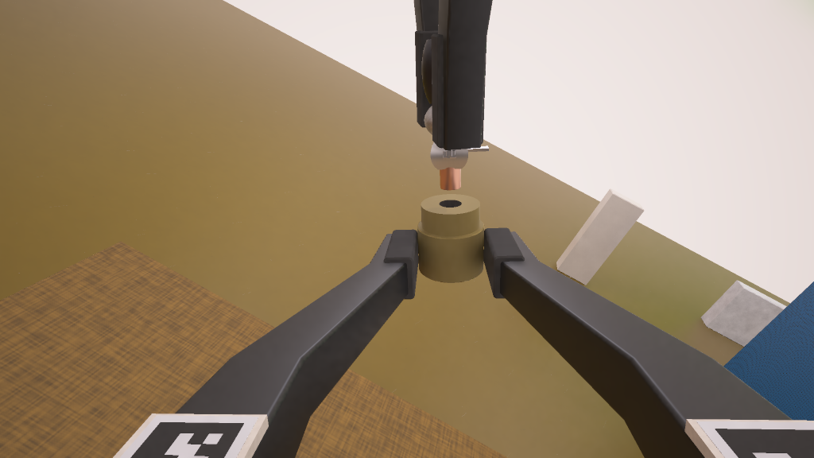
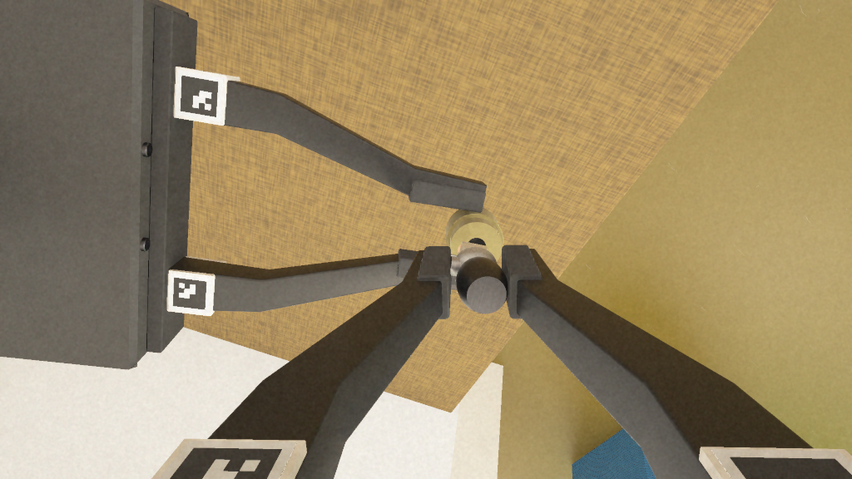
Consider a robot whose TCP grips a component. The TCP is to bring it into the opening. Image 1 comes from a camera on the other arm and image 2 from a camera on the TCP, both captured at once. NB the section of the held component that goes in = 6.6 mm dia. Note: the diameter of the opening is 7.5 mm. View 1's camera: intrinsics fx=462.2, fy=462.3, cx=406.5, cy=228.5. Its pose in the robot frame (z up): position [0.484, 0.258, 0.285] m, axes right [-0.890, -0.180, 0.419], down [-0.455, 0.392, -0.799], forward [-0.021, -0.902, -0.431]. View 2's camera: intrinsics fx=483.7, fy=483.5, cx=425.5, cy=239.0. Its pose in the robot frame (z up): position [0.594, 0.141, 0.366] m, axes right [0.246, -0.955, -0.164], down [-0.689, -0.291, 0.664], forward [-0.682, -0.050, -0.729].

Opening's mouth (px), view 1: [450, 203]
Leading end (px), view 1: [450, 187]
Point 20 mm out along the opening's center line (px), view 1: [449, 144]
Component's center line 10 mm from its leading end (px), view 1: [449, 156]
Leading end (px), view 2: [466, 250]
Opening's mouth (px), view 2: [476, 247]
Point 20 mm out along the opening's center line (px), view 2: [480, 263]
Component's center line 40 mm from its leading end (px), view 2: [484, 289]
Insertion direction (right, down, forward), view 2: [0.03, -0.27, 0.96]
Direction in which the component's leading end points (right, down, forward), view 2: [-0.05, -0.26, 0.97]
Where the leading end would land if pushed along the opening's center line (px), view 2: [465, 245]
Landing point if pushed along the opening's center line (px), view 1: [450, 207]
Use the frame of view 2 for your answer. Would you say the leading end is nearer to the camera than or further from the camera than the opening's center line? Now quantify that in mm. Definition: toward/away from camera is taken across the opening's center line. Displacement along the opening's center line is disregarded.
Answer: Nearer, 1.6 mm
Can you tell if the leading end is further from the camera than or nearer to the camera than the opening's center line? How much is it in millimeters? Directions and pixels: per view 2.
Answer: Nearer, 1.6 mm
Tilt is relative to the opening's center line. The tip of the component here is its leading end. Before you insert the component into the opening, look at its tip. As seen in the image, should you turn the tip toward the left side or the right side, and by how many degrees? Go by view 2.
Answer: The right side, 4 degrees
